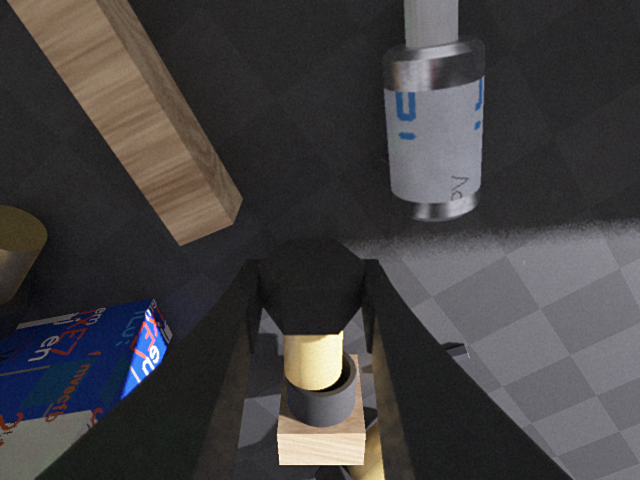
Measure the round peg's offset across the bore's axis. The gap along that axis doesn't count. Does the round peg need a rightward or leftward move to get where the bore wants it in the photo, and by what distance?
Rightward, 3 mm
